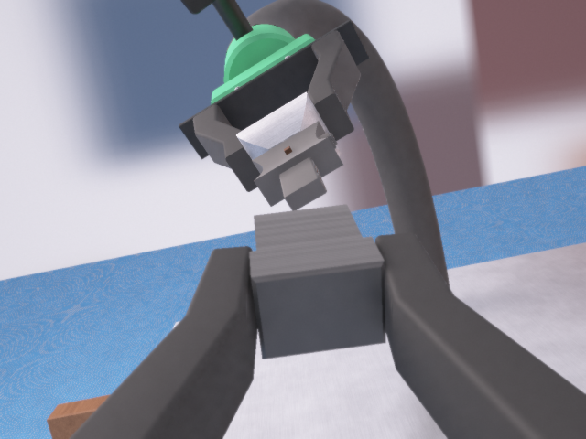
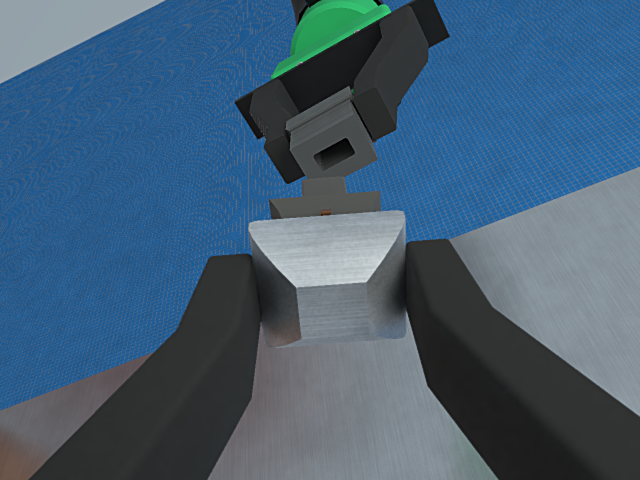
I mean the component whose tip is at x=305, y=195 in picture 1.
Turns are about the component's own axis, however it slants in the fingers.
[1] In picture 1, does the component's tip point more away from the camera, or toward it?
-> toward
